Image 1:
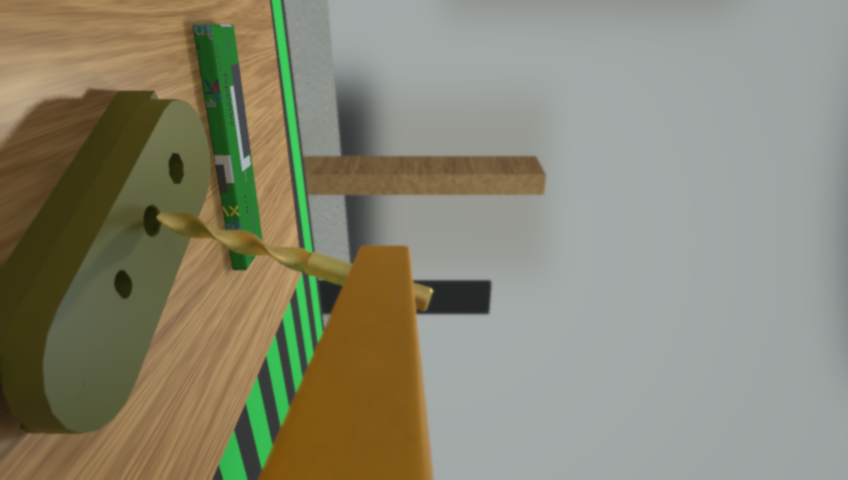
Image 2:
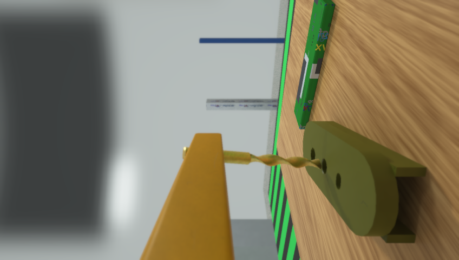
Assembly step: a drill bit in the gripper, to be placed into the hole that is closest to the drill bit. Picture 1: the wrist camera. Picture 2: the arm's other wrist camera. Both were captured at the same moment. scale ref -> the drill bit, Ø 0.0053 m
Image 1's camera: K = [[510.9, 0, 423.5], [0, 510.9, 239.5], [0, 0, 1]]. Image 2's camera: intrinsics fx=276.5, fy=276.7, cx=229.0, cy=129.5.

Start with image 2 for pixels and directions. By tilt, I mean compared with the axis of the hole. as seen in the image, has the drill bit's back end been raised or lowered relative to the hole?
it's been raised.
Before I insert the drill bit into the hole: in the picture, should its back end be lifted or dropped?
Dropped
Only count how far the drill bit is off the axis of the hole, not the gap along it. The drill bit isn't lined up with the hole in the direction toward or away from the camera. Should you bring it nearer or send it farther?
Nearer
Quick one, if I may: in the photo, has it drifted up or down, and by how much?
Up, 1.1 mm
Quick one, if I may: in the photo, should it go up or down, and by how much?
Down, 1.1 mm
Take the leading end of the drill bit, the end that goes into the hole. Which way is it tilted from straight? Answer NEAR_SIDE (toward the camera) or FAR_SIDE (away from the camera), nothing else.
FAR_SIDE
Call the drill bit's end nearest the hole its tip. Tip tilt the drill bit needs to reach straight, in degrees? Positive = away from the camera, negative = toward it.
-16.8°
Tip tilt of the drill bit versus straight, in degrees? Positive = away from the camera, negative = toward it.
+16.8°
